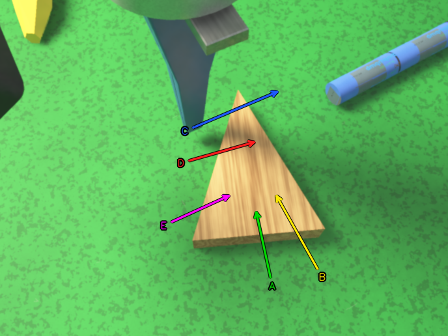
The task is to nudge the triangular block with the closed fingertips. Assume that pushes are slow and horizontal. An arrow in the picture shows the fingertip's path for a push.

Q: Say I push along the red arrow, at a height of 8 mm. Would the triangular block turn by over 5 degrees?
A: Yes.
